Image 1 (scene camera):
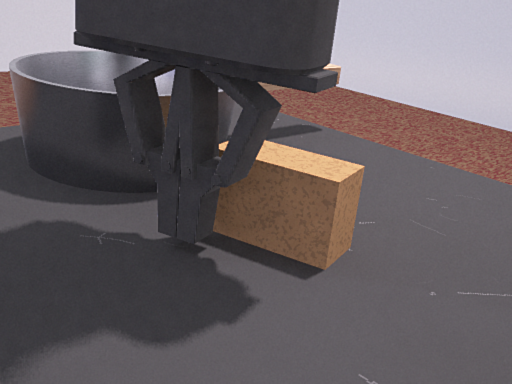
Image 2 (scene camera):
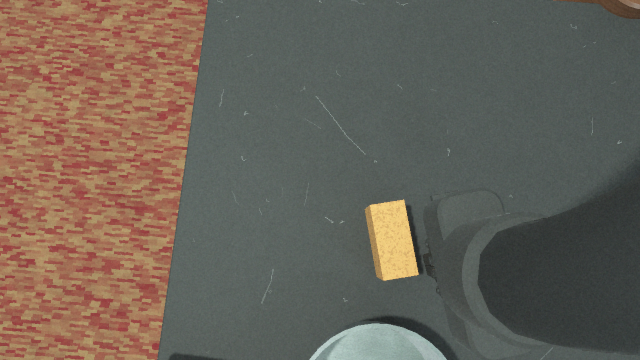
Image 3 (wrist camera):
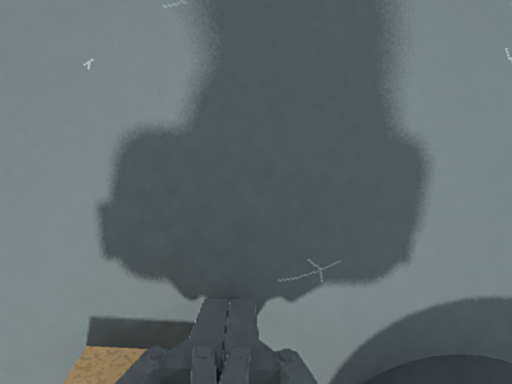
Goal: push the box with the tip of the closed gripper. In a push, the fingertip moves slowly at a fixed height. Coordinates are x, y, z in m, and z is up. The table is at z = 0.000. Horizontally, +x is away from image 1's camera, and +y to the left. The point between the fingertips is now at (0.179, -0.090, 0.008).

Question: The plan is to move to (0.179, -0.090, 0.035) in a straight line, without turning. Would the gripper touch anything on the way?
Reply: No
